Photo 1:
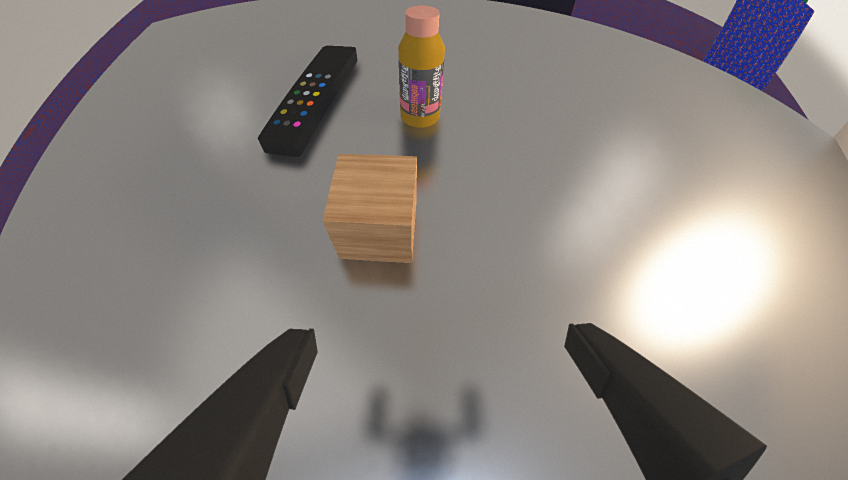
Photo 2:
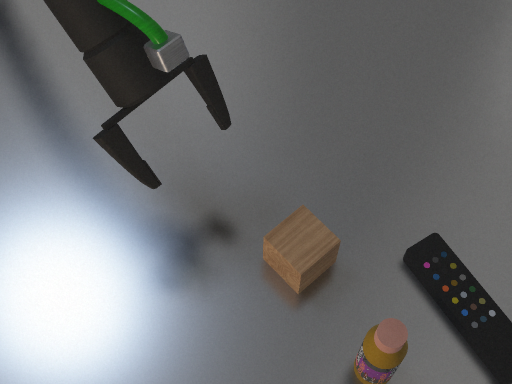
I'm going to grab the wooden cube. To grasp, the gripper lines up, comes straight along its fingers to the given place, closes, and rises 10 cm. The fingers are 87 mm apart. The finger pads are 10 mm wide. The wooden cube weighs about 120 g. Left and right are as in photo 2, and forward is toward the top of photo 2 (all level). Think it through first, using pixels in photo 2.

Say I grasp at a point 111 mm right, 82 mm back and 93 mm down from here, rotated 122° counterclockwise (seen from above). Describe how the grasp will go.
Open fingertips: [260, 259] and [341, 276]
Their height above the table: 41 mm
Way in: clear.
The fingers overlap it by 22 mm from their tips.
They meet a corner or a slope.
That's too steep for friction to hold.
Answer: It slips out as the fingers close.
